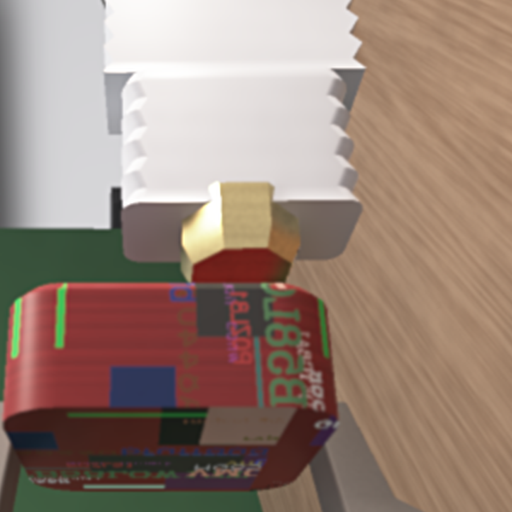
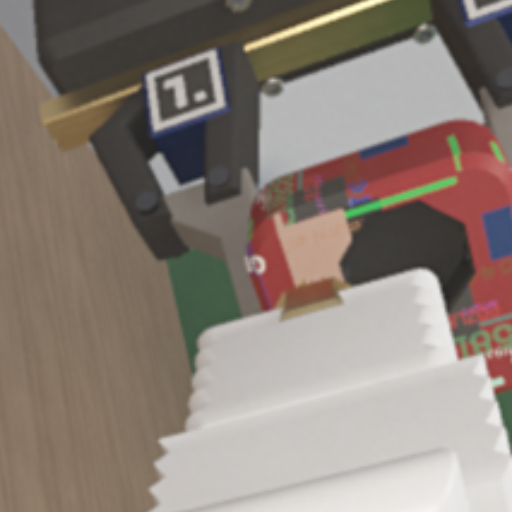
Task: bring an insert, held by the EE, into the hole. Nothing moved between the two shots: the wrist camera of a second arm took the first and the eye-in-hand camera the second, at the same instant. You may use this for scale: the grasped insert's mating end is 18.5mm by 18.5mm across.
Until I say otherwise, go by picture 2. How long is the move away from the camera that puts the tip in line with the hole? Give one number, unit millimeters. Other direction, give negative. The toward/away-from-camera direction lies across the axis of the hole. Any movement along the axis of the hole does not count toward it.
-3.3
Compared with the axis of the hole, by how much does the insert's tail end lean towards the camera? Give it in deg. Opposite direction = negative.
0
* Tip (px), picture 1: x=239, y=274
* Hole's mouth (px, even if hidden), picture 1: x=147, y=325
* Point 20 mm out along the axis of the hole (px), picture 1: x=147, y=215
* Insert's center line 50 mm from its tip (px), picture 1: x=225, y=39
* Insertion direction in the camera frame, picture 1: [0.00, 0.93, -0.37]
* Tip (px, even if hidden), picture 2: x=324, y=326
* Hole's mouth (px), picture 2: x=407, y=267
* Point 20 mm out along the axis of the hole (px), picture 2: x=418, y=323
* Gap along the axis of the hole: 9.7 mm
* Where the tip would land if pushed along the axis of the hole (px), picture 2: x=323, y=299
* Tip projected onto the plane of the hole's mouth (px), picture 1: x=243, y=328
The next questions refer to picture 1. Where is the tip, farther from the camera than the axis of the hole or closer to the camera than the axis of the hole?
Farther
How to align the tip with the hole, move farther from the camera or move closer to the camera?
Closer
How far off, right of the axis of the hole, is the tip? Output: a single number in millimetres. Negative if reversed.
14.6
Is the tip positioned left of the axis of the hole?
No
